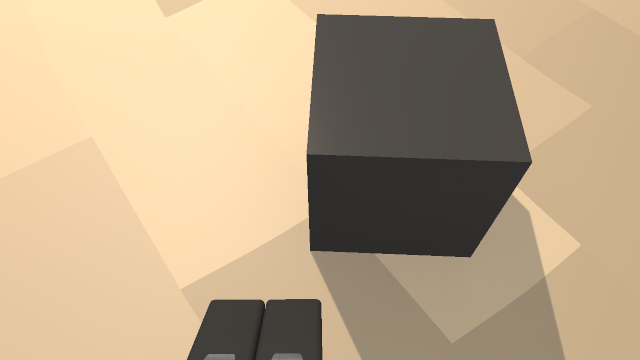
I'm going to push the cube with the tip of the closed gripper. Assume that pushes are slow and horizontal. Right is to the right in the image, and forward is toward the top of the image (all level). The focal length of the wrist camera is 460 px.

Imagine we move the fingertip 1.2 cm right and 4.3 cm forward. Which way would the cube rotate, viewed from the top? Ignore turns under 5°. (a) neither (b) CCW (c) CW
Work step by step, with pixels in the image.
The push goes from [266, 315] to [328, 142].
In the image, it goes mostly up.
The center of mass is at [397, 141]. Projected to the push's height, it's at [399, 129].
The push's line passes left of the center of mass.
Pushing up, left of the center of mass, turns it clockwise.
Answer: c
